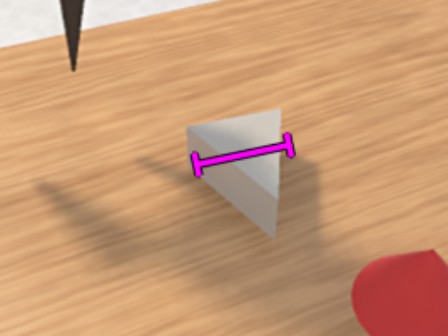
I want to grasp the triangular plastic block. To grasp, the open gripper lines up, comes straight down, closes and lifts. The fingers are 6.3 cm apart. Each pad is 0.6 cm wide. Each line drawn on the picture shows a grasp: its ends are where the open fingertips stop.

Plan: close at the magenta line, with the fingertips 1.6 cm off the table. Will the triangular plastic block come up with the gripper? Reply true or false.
true
